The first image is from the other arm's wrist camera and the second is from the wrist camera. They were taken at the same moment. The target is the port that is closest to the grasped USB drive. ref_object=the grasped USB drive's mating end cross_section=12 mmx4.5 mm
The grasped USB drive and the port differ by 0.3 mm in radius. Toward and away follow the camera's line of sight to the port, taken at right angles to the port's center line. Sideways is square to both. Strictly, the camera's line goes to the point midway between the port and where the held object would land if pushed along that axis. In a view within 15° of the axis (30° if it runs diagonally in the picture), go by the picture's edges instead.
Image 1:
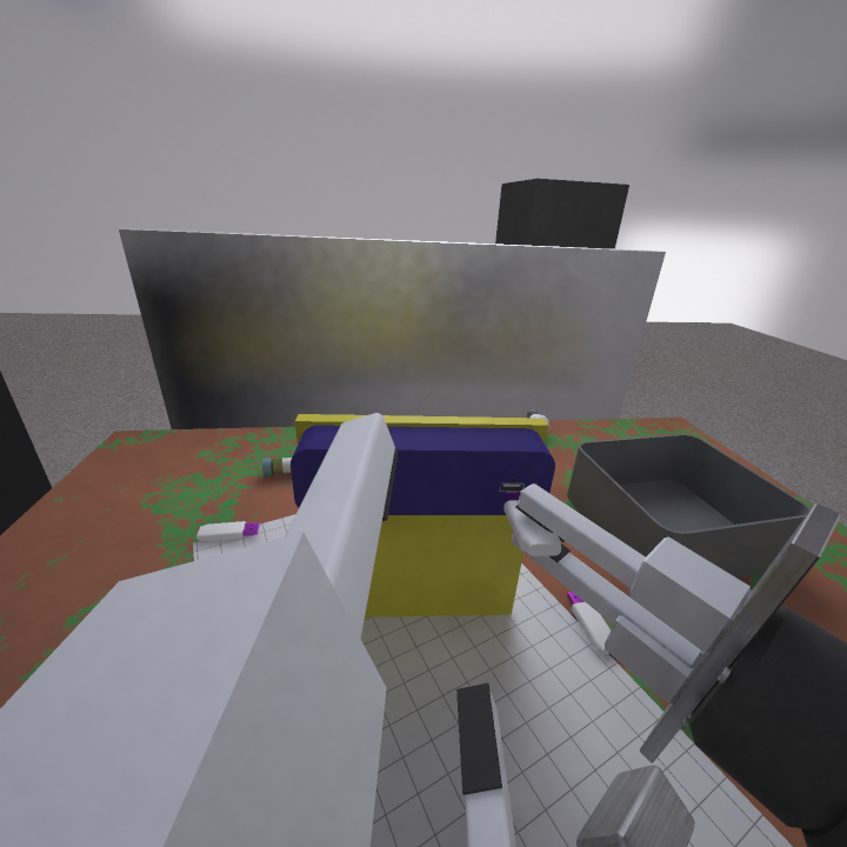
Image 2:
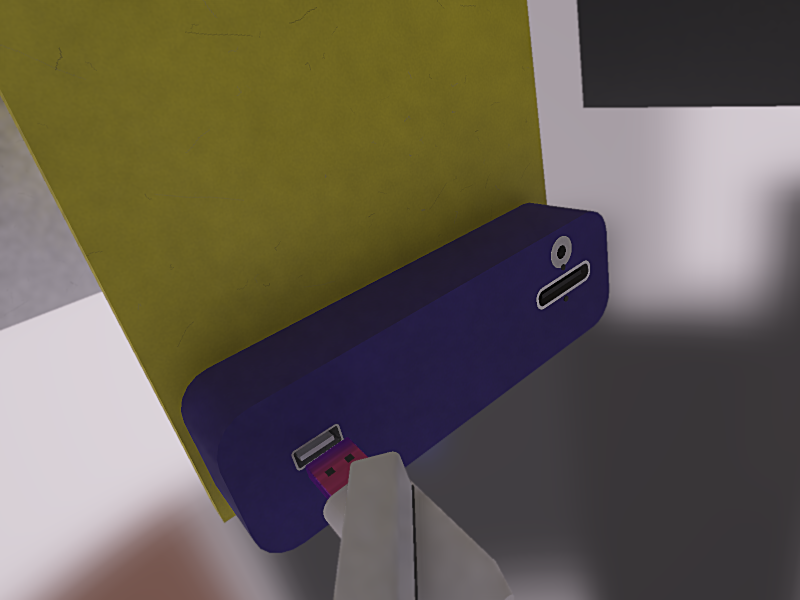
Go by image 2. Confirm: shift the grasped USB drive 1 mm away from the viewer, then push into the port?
Not yet. Tilt the grasped USB drive's rear end 3° toward the top of the picture and 9° toward the viewer, pivoting on its tip. Then make that move, and guide it straight in.
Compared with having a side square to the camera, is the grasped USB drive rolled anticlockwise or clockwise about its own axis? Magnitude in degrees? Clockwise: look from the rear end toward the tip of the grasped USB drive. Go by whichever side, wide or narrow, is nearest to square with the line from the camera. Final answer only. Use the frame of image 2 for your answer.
16° clockwise
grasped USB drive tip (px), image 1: [515, 495]
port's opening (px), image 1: [512, 487]
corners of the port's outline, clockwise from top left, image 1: [501, 483], [523, 483], [522, 491], [500, 491]
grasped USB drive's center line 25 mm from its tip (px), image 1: [528, 519]
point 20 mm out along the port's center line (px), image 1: [520, 510]
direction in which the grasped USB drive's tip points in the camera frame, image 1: [-0.07, -0.30, 0.95]
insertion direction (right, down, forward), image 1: [-0.06, -0.45, 0.89]
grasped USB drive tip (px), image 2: [328, 456]
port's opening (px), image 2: [318, 446]
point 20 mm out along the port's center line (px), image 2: [363, 488]
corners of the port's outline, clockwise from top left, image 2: [292, 453], [336, 425], [341, 440], [299, 469]
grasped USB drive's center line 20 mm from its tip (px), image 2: [379, 512]
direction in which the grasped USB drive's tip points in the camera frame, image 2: [-0.63, -0.39, 0.68]
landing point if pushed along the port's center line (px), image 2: [315, 444]
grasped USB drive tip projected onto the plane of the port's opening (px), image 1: [512, 488]
